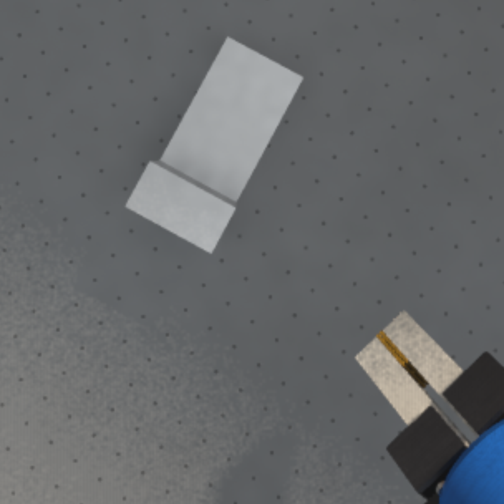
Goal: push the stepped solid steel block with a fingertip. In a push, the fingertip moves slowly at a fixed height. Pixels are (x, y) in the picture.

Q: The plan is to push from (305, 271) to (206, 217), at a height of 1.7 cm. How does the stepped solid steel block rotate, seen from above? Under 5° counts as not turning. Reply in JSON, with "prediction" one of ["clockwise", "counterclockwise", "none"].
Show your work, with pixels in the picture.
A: In the picture, it goes mostly left.
The center of mass is at (204, 167).
The push's line passes below the center of mass.
Pushing left, below the center of mass, turns it clockwise.
Answer: {"prediction": "clockwise"}
